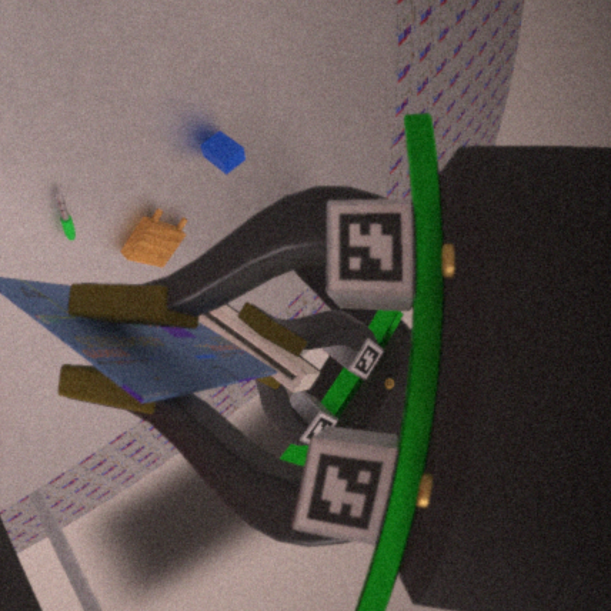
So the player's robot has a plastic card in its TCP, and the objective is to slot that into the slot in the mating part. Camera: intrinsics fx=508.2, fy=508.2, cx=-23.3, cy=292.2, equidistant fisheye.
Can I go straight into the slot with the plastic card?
No. Tilt the plastic card's tail end 4.0° up in the image and 3.3° toward the camera, pivoting on its tip. Turn it 4.1° clockwise, as seen from its tail end. Move the plastic card 2.5 mm toward the camera. Then push it straight in.
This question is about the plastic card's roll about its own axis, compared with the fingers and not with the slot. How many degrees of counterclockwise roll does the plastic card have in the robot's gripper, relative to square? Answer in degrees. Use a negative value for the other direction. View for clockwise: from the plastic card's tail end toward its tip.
-25.0
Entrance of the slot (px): (237, 336)
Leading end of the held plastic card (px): (214, 332)
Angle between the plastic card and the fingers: 93.1°
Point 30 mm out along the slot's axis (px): (211, 331)
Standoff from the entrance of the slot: 19.9 mm
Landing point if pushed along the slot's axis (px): (231, 335)
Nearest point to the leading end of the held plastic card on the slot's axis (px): (221, 333)
